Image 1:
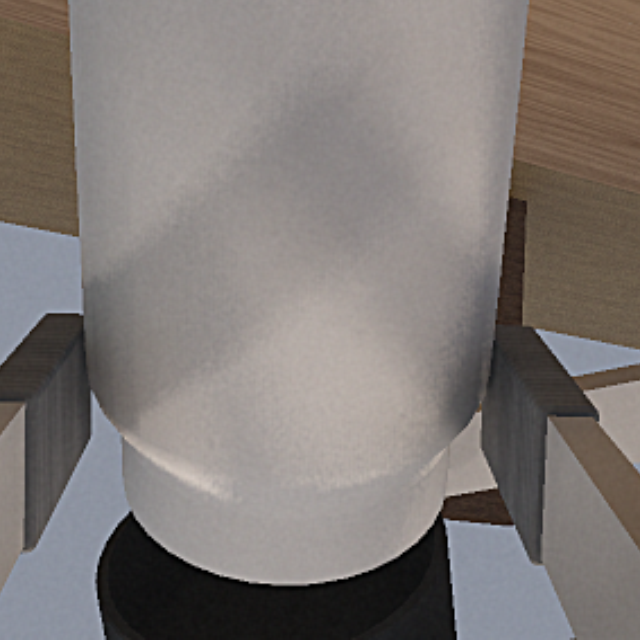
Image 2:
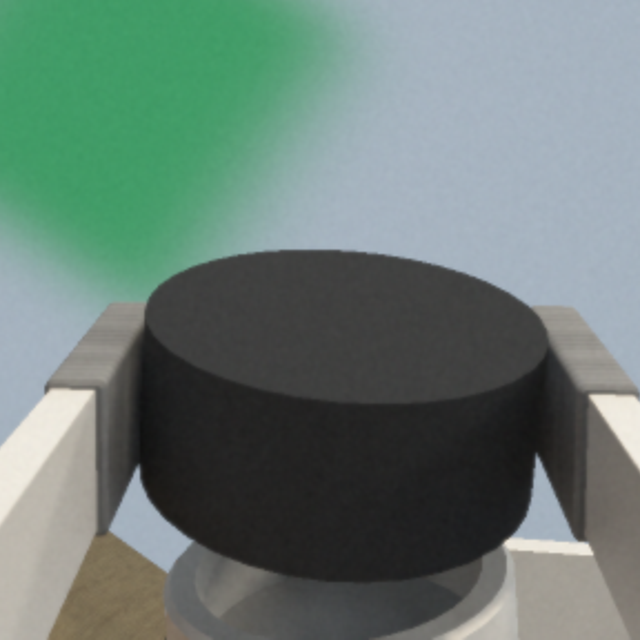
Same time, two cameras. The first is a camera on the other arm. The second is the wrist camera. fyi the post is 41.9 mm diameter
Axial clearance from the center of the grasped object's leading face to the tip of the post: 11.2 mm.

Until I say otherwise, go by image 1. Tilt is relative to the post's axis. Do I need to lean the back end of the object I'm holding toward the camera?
No.
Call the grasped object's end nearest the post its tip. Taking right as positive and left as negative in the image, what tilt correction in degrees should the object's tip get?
8°
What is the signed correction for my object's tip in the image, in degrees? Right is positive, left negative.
8°
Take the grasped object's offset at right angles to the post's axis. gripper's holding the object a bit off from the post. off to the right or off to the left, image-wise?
to the left
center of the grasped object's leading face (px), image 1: (271, 543)
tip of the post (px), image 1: (285, 470)
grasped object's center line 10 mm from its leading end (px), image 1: (280, 605)
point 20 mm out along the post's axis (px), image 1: (281, 589)
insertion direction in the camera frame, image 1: [0.03, -0.93, -0.36]
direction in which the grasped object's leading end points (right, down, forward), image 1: [-0.11, -0.96, -0.27]
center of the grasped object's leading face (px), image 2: (335, 466)
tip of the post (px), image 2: (338, 563)
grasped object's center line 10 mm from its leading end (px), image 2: (341, 389)
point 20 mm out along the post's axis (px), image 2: (326, 401)
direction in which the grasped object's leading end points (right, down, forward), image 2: [-0.07, 0.98, 0.20]
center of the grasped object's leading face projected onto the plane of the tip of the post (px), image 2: (341, 555)
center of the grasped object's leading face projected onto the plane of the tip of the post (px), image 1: (272, 474)
